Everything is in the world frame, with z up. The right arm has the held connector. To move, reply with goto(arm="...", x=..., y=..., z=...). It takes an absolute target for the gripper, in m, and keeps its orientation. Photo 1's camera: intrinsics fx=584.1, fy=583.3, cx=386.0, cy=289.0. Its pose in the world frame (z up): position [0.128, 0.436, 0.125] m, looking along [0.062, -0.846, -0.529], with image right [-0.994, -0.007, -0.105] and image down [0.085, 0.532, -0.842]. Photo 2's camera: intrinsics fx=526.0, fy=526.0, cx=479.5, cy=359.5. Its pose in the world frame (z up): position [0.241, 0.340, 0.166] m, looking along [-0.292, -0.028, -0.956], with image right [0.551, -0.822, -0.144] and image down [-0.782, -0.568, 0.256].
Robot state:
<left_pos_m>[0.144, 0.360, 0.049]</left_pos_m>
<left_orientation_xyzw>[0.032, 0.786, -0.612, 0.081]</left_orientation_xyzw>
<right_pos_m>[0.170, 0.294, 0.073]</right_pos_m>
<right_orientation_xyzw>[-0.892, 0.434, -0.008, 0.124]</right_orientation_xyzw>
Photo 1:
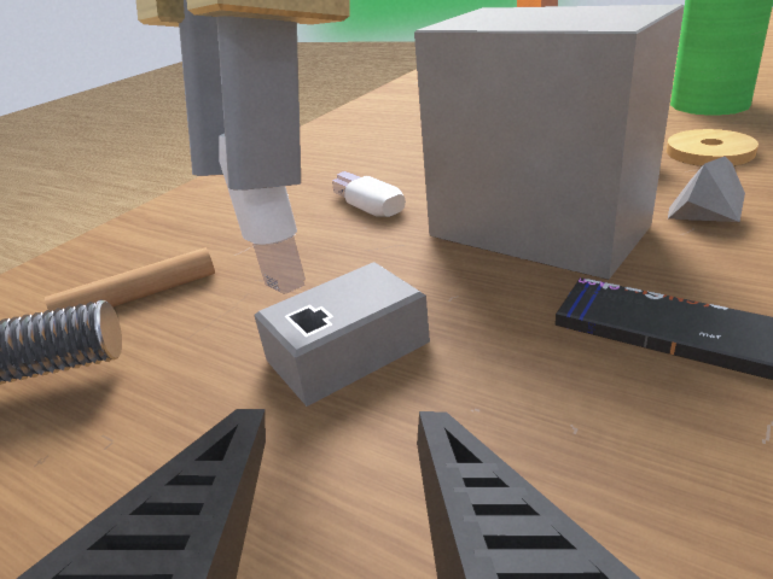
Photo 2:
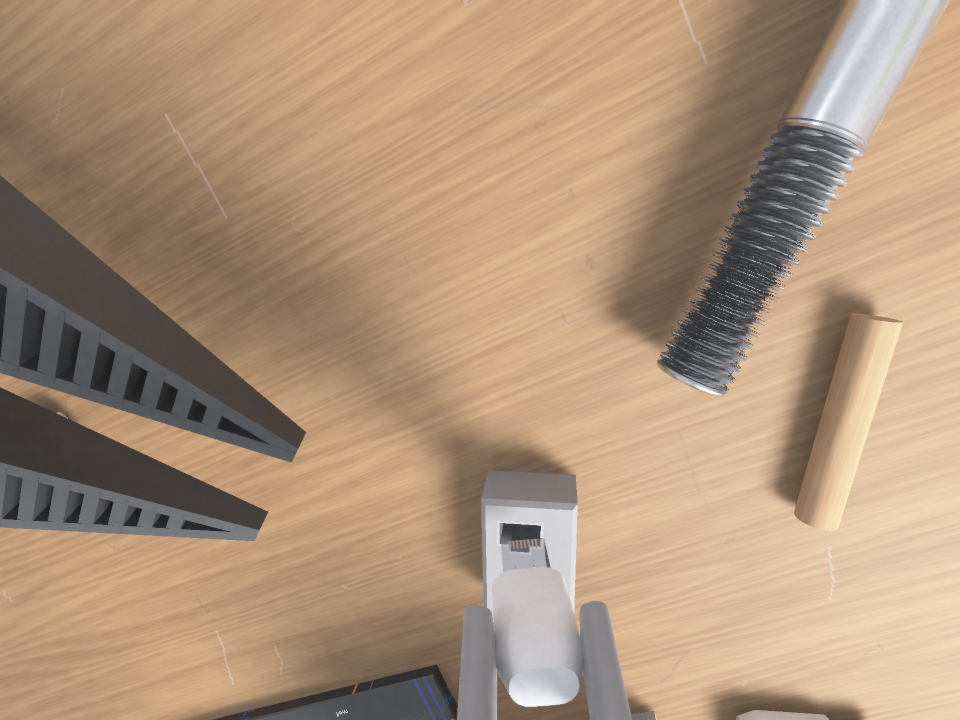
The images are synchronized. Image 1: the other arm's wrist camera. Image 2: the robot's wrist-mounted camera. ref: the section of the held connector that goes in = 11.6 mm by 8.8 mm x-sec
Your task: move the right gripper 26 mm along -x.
goto(arm="right", x=0.144, y=0.294, z=0.073)

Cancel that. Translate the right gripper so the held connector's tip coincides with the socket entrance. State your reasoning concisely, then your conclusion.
Now at [0.170, 0.294, 0.073]
Move by [-0.004, -0.001, -0.013]
x: 0.170 - 0.004 = 0.166
y: 0.294 - 0.001 = 0.293
z: 0.073 - 0.013 = 0.060
Final answer: goto(arm="right", x=0.166, y=0.293, z=0.060)

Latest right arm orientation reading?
[-0.892, 0.434, -0.008, 0.124]
